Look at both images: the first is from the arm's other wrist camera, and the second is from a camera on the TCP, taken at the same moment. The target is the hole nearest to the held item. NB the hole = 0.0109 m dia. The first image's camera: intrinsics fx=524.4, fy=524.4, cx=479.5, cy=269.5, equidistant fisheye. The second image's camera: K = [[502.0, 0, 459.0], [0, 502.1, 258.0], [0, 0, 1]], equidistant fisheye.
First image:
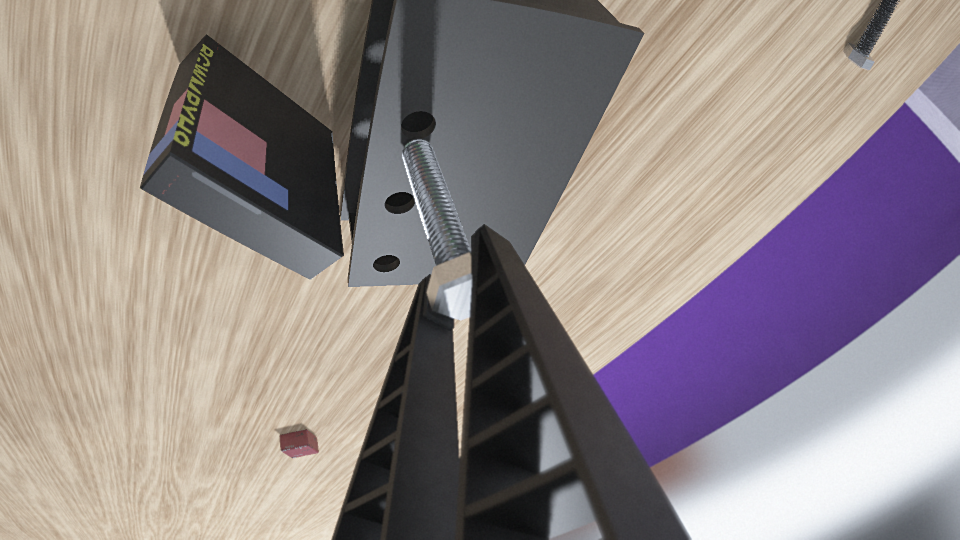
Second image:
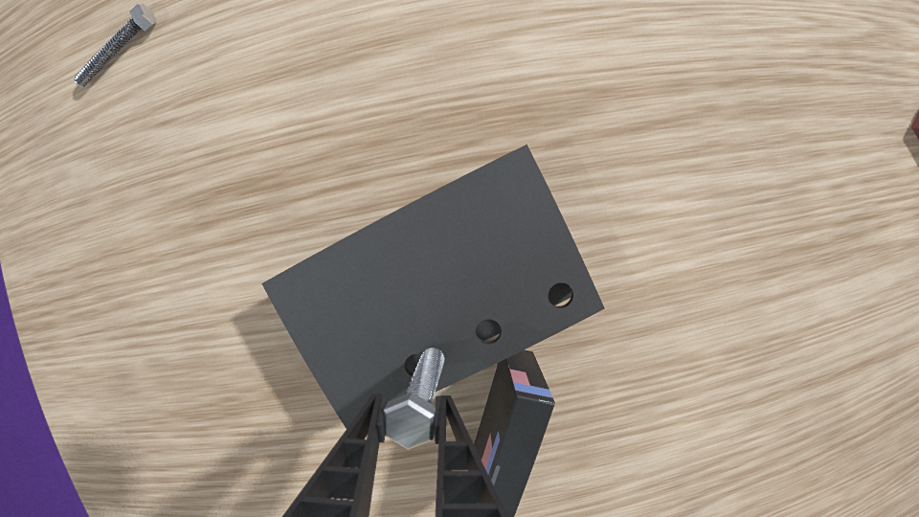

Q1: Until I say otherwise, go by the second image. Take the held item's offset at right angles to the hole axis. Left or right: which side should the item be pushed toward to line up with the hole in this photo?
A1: left
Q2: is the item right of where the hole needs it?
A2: yes
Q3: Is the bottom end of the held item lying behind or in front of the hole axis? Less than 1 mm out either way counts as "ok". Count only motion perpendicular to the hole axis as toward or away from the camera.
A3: In front
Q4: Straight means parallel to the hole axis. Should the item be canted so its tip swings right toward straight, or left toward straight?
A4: Left
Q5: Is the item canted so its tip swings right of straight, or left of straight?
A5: Right
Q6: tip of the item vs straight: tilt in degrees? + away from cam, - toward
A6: -2°
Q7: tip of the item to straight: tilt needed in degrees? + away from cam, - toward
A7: +2°
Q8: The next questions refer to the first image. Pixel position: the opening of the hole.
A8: (418, 125)
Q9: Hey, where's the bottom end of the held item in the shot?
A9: (417, 151)
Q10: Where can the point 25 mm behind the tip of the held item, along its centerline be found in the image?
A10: (434, 202)
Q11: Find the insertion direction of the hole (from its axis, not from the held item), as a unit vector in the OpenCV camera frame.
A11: [-0.25, -0.79, 0.57]
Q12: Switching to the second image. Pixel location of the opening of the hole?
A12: (417, 366)
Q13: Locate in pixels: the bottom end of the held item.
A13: (433, 358)
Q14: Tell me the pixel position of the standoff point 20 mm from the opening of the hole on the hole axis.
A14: (413, 383)
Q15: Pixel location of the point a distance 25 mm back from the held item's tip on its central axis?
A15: (424, 381)
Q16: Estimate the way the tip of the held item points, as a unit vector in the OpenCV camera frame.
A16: [0.08, -0.17, 0.98]
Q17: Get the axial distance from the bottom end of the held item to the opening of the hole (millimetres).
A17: 2
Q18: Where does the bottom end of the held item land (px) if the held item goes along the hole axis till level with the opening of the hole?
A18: (433, 356)
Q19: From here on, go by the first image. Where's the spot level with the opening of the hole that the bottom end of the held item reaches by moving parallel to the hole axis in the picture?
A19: (415, 146)
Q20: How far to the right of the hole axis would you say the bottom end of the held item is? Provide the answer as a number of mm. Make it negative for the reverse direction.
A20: -2
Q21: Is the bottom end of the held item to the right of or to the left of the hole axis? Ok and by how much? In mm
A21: 2 mm left
